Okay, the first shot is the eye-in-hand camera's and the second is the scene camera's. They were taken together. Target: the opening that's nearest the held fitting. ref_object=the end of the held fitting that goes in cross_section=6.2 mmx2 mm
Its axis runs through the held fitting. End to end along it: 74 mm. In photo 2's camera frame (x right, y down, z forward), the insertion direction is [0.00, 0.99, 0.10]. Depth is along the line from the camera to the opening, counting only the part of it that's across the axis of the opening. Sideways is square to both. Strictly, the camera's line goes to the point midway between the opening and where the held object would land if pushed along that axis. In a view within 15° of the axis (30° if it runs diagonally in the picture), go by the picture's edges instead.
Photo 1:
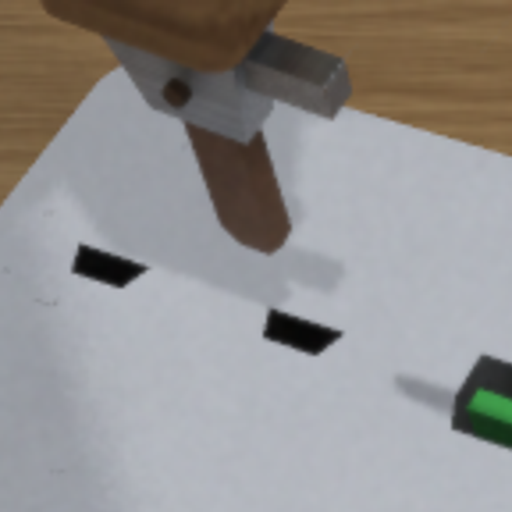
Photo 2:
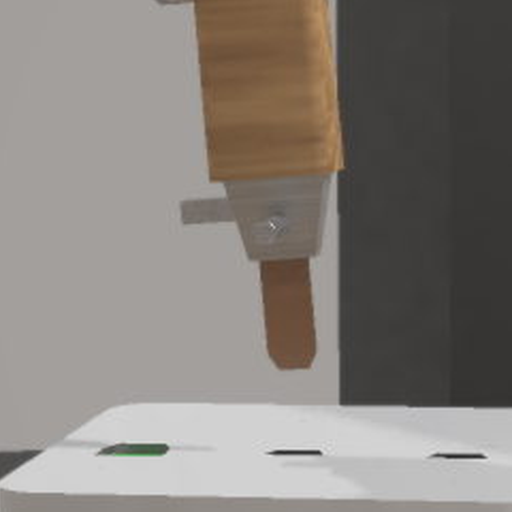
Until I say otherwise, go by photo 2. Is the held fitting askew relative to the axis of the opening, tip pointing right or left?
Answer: Right
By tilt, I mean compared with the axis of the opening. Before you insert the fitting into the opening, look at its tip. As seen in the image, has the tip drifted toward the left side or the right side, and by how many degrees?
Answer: The right side, 5 degrees
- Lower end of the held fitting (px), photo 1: (258, 244)
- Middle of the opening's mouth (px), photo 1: (298, 333)
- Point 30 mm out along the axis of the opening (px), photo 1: (172, 44)
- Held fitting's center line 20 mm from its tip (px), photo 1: (189, 40)
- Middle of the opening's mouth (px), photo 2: (295, 452)
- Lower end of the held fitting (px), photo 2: (295, 368)
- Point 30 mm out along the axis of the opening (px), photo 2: (293, 213)
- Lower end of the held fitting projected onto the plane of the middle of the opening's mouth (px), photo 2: (296, 452)
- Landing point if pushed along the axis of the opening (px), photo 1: (297, 333)
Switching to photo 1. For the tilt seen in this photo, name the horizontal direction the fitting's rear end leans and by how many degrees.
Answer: Right, 4°
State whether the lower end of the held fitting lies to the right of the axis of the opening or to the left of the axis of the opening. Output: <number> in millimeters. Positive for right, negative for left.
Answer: -0.1
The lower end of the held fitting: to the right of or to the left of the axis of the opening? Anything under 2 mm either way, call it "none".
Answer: none
